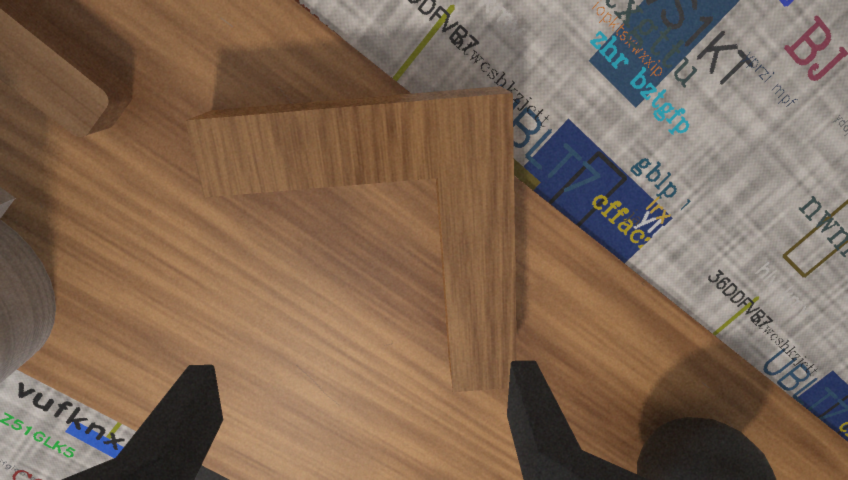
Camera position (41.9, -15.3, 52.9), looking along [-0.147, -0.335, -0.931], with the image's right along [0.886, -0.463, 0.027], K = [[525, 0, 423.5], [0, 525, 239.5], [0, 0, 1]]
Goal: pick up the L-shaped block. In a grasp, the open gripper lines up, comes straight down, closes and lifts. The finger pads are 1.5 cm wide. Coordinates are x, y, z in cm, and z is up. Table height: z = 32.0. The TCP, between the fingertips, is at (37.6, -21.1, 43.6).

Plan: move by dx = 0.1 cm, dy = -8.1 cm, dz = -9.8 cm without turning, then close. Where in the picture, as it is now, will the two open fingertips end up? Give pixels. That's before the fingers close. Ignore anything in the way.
(405, 383) and (546, 381)

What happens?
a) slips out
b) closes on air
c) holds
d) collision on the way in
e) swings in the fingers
c
